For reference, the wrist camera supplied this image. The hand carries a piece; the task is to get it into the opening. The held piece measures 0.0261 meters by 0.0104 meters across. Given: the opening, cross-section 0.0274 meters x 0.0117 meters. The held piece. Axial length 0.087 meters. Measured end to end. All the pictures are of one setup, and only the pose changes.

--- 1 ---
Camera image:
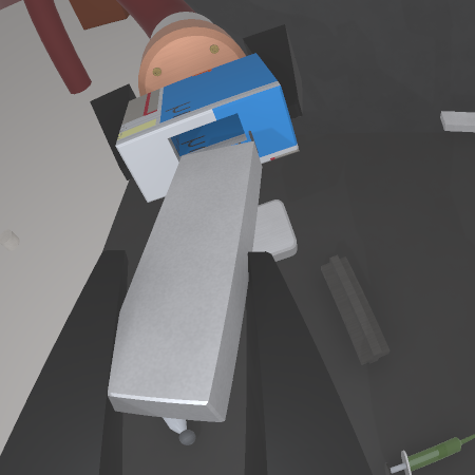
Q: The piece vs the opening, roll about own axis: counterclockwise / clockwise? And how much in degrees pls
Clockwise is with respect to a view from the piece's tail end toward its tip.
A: clockwise, 1°

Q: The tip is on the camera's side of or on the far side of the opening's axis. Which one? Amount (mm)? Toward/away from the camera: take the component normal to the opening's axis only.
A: far side, 2.5 mm

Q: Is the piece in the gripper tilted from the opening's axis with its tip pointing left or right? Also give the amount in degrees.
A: right, 14°

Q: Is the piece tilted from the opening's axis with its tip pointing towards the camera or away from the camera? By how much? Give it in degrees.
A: towards, 2°

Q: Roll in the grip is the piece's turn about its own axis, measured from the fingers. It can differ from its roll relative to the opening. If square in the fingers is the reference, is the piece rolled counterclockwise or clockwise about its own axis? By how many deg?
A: counterclockwise, 22°
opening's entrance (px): x=207, y=138
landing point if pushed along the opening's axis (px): x=218, y=143
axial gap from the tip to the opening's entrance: 12.9 mm

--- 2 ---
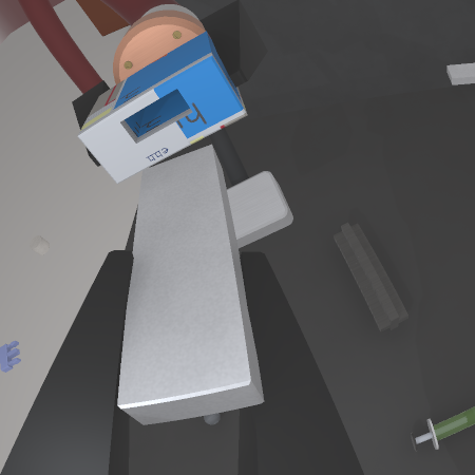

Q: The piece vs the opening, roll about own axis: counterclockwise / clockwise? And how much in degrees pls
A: clockwise, 9°

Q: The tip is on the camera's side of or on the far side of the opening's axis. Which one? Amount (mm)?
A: far side, 7.2 mm

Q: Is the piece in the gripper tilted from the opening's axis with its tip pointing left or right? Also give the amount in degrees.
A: left, 2°

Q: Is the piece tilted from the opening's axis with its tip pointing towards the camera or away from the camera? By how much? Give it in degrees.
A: away, 1°

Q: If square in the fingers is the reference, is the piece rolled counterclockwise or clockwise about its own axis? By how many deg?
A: counterclockwise, 23°
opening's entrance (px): x=155, y=117
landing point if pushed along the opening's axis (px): x=183, y=135
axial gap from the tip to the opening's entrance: 25.5 mm

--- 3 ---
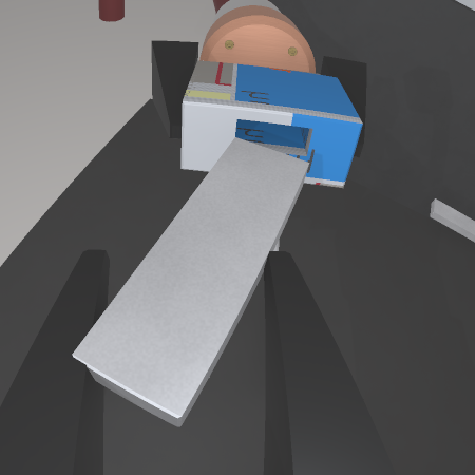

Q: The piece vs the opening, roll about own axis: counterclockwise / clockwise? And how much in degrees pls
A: clockwise, 1°

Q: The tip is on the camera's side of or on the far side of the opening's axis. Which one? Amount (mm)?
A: far side, 1.9 mm

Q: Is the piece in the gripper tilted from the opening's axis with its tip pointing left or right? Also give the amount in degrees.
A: right, 21°

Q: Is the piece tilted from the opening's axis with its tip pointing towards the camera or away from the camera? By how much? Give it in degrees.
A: towards, 2°

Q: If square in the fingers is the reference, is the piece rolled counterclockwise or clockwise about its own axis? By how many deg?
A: clockwise, 1°
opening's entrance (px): x=273, y=137
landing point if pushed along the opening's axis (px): x=268, y=142
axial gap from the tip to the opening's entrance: 12.2 mm

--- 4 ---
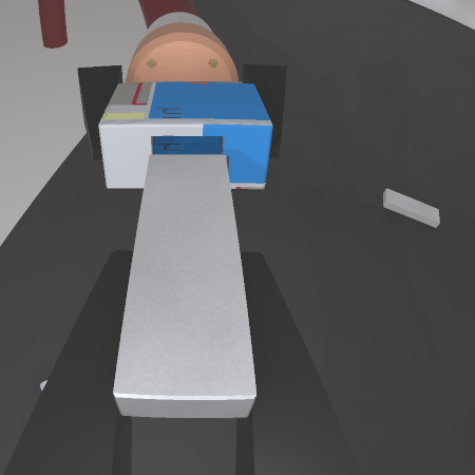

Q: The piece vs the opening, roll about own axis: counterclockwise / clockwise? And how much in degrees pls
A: 0°

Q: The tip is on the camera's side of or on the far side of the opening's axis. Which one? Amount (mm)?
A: 0.0 mm

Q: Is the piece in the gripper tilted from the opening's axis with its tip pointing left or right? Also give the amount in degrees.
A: 0°

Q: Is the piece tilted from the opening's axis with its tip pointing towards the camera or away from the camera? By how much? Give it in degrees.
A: 0°

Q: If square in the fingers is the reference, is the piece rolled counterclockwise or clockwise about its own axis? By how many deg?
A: 0°
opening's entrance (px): x=187, y=149
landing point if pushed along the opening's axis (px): x=187, y=149
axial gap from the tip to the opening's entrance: 12.3 mm

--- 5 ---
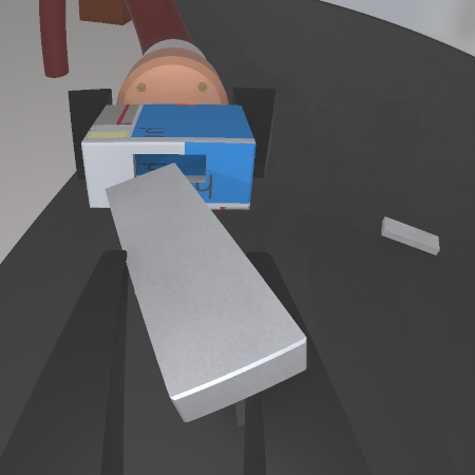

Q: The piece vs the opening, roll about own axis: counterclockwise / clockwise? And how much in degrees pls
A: counterclockwise, 14°

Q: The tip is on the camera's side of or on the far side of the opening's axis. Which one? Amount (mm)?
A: far side, 4.0 mm

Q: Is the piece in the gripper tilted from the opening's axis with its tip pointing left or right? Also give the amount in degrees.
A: left, 17°

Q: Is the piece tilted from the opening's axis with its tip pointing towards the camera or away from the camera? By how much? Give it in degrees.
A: away, 7°

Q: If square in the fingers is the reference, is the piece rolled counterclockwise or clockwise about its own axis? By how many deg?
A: counterclockwise, 15°
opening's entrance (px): x=169, y=168
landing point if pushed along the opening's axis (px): x=146, y=174
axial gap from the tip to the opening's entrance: 10.3 mm
